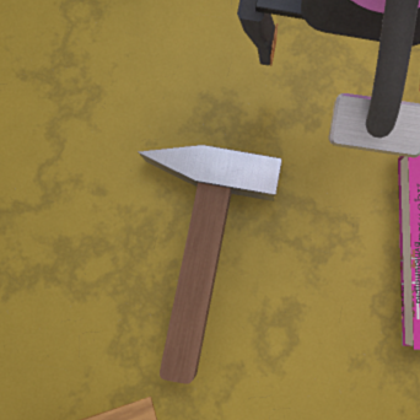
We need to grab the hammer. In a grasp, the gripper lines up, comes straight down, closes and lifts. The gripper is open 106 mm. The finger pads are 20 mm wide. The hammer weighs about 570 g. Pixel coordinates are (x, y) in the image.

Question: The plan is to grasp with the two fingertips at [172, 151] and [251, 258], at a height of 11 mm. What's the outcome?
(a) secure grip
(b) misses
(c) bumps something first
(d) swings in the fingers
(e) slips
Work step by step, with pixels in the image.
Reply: Way in: a finger hits the hammer at [160, 149].
Answer: c
